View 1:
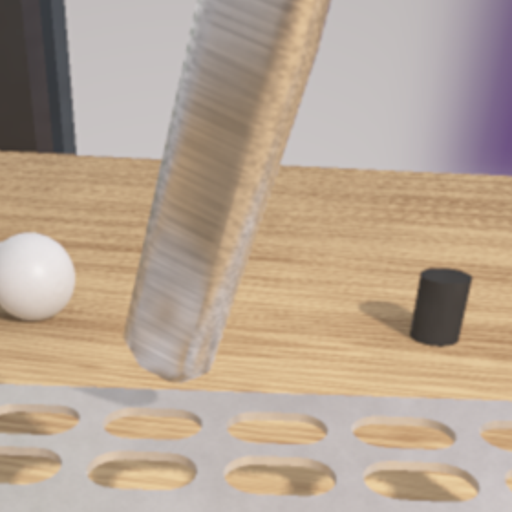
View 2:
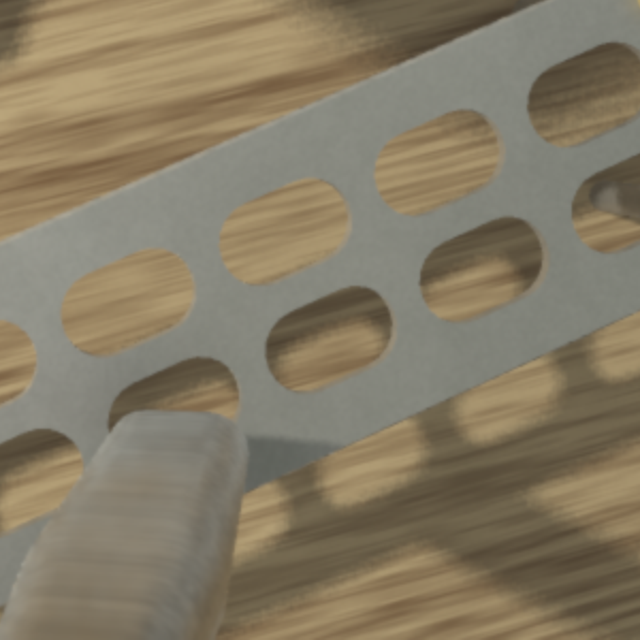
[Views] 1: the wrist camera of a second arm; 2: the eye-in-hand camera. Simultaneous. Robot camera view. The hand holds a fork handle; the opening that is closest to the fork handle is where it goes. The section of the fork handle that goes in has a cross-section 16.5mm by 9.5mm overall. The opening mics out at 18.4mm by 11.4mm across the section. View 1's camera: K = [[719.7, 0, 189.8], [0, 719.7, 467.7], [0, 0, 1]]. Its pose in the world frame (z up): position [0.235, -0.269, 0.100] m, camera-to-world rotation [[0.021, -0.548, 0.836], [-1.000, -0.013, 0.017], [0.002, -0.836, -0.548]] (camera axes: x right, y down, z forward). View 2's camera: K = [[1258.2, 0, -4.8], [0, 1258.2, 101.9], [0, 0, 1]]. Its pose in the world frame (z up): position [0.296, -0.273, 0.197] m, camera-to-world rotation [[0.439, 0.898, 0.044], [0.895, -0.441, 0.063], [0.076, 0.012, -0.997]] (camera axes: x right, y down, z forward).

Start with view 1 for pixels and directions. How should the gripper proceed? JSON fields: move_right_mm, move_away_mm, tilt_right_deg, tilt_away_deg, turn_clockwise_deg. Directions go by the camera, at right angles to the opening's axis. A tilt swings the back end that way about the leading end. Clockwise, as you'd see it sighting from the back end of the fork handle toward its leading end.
{"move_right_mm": -2.1, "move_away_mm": -0.1, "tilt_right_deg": -13, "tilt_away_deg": 12, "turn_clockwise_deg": -22}
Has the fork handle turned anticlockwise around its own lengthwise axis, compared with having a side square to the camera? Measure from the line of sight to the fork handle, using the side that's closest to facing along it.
No
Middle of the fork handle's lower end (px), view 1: (162, 367)
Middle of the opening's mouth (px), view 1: (152, 423)
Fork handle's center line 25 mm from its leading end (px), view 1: (198, 237)
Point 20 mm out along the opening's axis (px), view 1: (149, 319)
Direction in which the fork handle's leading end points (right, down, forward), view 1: [-0.24, 0.69, 0.68]
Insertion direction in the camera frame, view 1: [0.00, 0.84, 0.55]
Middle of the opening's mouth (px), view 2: (175, 411)
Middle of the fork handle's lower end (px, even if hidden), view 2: (181, 444)
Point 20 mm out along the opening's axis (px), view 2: (213, 455)
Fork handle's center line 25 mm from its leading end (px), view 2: (159, 496)
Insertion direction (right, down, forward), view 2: [-0.08, -0.01, 1.00]
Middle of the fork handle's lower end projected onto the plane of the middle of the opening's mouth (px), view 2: (162, 419)
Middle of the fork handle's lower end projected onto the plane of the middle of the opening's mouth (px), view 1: (163, 422)
